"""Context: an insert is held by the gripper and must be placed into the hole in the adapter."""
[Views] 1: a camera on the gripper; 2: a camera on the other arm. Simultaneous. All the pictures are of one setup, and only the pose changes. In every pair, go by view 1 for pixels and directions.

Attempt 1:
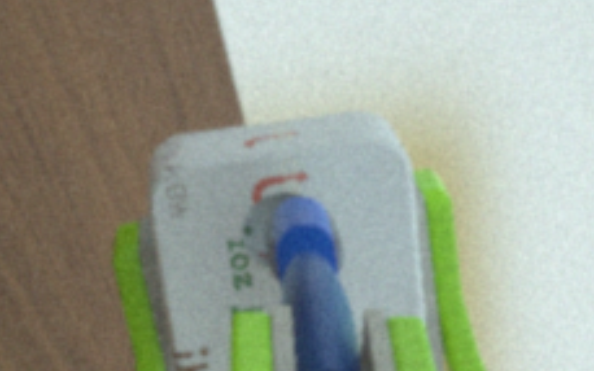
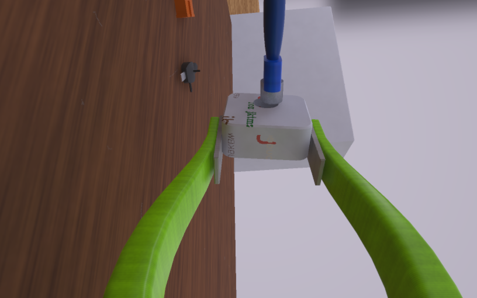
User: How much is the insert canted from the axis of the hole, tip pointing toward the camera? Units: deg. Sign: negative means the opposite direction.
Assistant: -2.4

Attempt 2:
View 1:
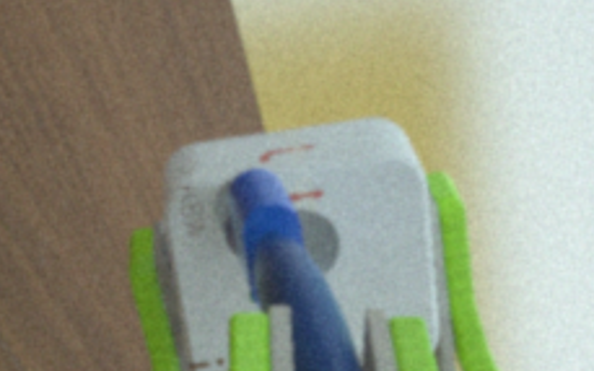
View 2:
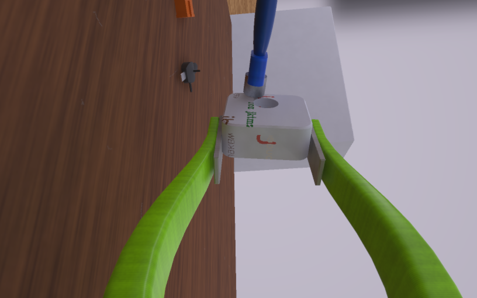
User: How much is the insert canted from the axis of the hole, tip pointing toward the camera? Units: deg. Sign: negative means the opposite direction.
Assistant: -0.1

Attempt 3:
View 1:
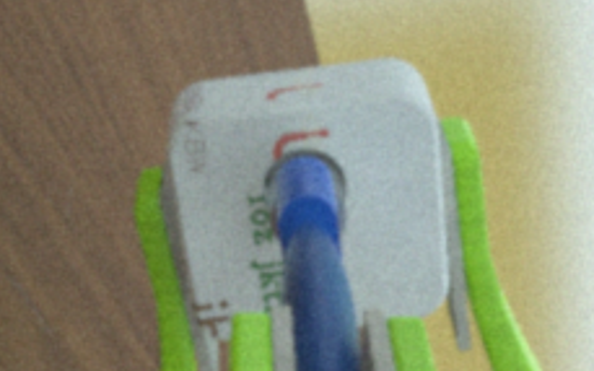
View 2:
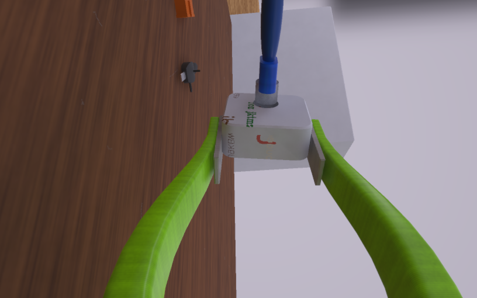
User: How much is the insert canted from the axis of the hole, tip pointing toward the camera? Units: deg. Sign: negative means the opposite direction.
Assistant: 0.0

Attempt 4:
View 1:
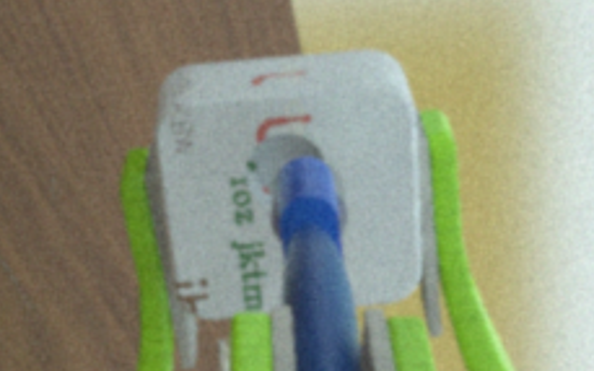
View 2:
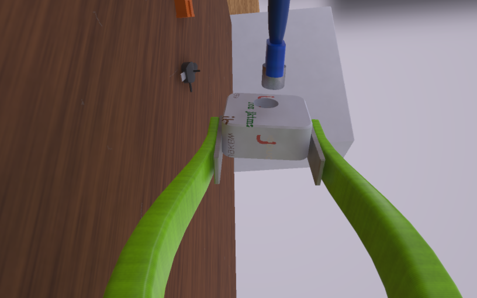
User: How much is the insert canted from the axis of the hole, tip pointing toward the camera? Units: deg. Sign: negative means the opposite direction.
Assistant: 0.0

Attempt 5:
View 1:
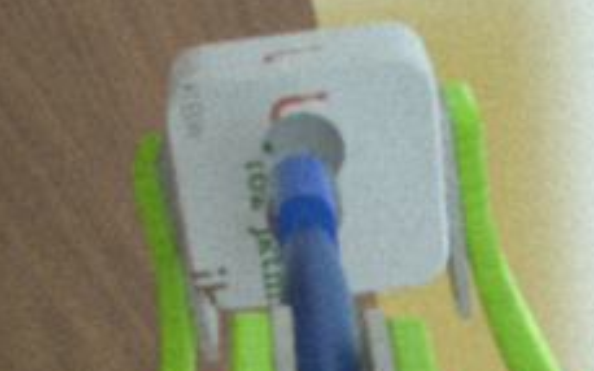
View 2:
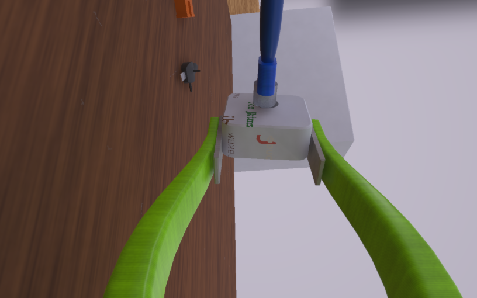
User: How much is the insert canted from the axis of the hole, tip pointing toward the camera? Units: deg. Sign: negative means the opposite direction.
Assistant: +0.1

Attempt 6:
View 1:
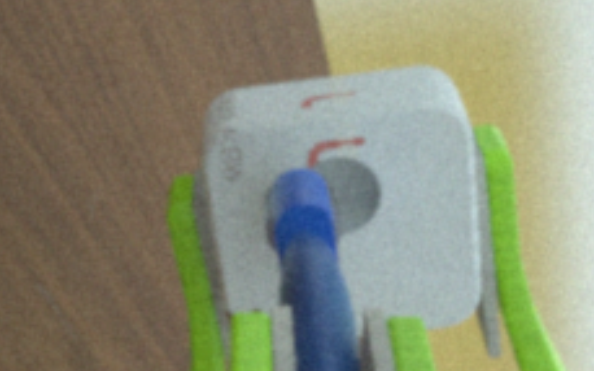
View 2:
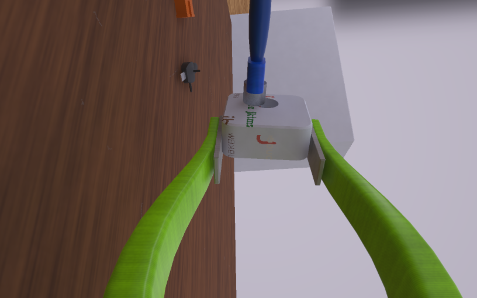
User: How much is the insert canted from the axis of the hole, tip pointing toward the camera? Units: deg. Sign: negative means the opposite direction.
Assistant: -2.1
